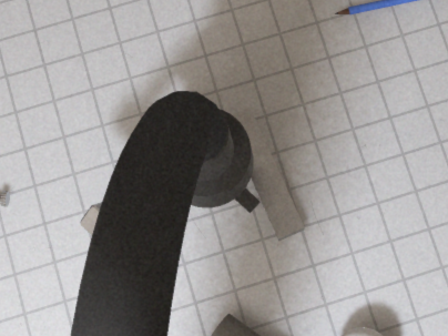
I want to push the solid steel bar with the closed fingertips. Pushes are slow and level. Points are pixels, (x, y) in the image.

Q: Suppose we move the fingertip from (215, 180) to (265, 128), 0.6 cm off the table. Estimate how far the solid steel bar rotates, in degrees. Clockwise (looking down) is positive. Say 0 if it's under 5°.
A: 33
